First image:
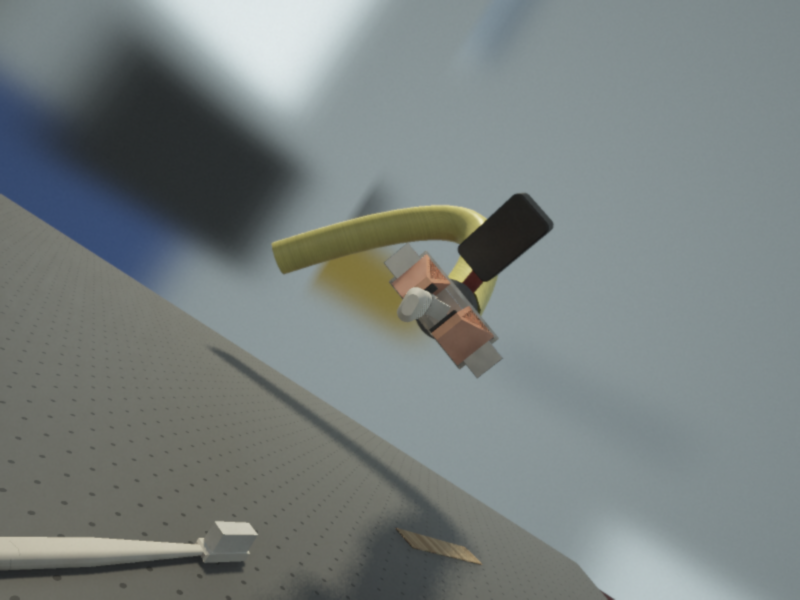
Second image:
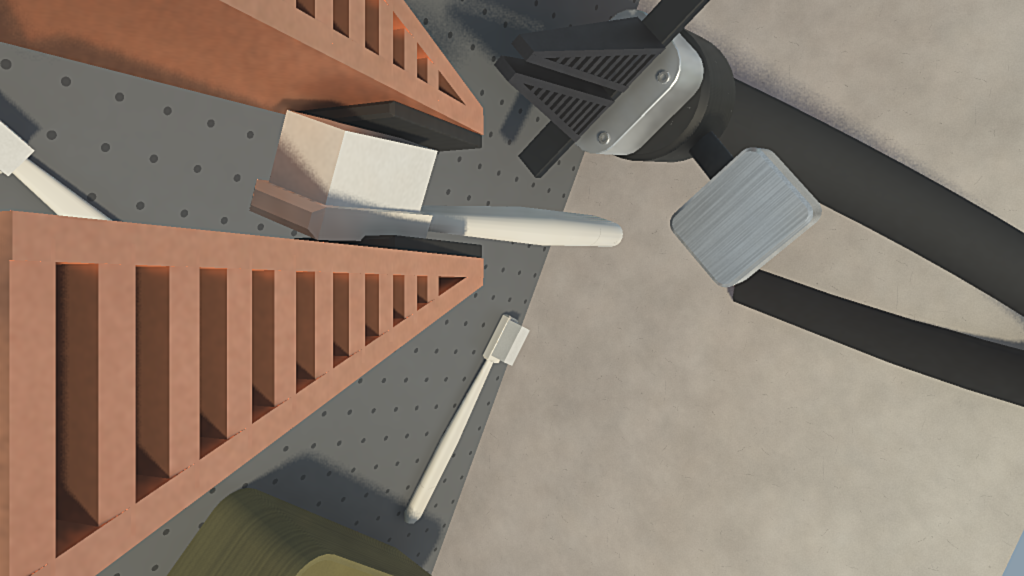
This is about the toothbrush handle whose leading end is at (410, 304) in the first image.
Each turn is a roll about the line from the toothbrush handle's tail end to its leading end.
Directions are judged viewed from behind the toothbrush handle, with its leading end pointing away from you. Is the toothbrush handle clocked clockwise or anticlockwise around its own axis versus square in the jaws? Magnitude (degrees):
clockwise, 21°
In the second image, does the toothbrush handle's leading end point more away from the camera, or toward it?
away
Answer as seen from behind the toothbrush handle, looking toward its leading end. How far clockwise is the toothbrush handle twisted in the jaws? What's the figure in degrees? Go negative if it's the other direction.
21
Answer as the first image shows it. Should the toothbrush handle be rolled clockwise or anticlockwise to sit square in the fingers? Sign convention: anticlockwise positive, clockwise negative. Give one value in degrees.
-21
